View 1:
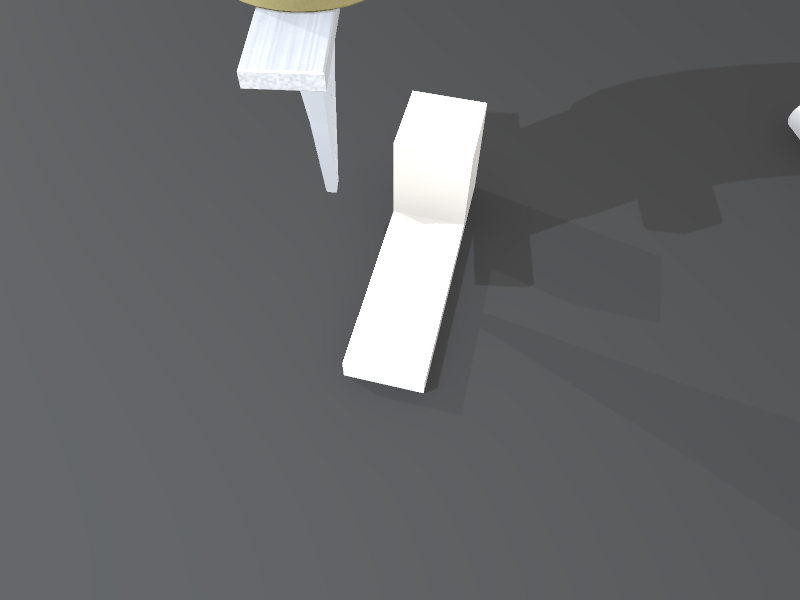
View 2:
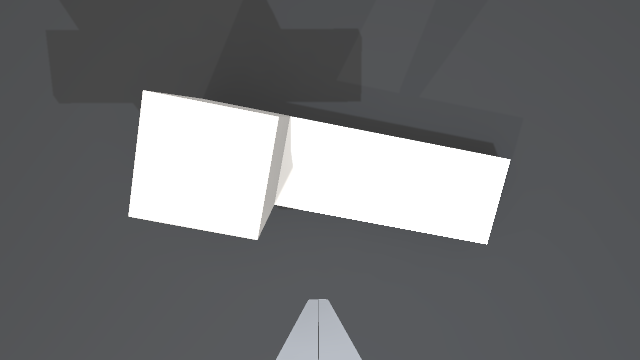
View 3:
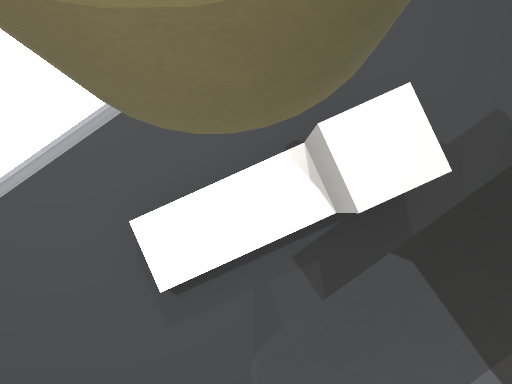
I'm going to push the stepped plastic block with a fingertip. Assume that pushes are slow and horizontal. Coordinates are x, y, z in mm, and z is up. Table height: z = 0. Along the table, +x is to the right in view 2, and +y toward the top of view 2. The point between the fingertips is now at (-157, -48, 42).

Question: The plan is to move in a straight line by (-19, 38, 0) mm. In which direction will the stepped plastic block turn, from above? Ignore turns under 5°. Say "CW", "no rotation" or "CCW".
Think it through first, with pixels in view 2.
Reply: The push goes from (318, 304) to (254, 185).
In view 2, it goes mostly up.
The center of mass is at (282, 165). Projected to the push's height, it's at (276, 174).
The push's line passes left of the center of mass.
Pushing up, left of the center of mass, turns it clockwise.
Answer: CW

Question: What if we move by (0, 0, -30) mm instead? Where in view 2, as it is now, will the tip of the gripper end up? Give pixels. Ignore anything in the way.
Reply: (318, 266)

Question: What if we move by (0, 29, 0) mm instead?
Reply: (318, 214)

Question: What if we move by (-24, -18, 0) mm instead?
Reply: (245, 357)

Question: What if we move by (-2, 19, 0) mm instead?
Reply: (313, 246)
